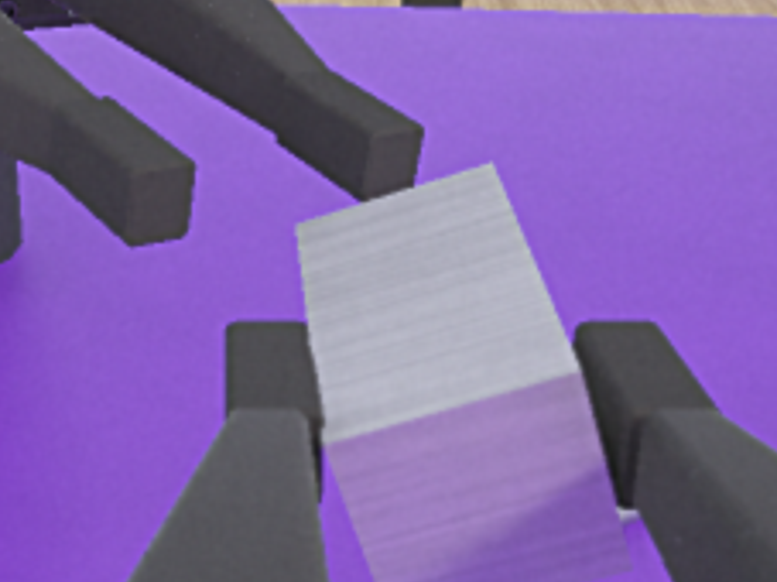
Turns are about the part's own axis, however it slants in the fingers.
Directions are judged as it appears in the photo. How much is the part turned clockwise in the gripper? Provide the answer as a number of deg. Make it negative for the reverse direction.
-19
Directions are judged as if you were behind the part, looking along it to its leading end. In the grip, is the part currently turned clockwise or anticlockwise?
Anticlockwise
